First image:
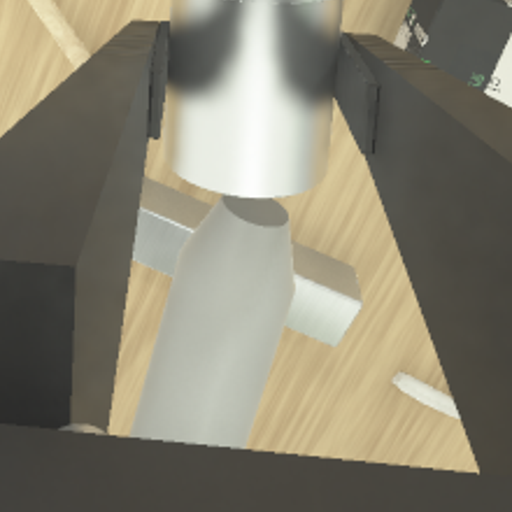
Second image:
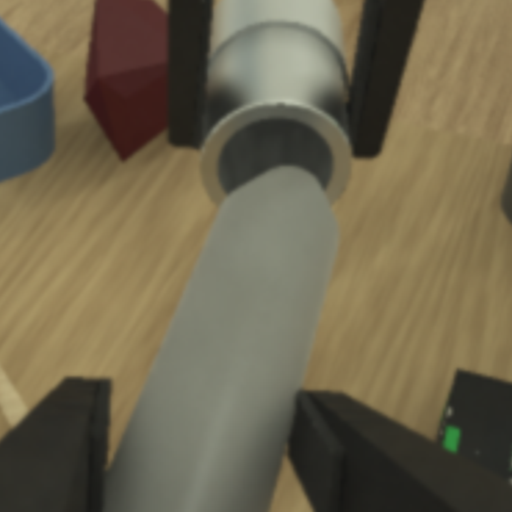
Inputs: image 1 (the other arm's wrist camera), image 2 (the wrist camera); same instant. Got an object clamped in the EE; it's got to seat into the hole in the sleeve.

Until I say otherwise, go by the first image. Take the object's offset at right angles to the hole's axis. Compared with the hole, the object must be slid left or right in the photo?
Left

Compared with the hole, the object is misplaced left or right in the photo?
Right

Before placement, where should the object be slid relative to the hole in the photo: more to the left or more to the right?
It should be slid more to the left.

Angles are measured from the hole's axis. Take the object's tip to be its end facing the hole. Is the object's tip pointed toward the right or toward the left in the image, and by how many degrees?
Toward the right, 11°

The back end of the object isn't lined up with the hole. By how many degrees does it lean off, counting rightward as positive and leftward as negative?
-11°
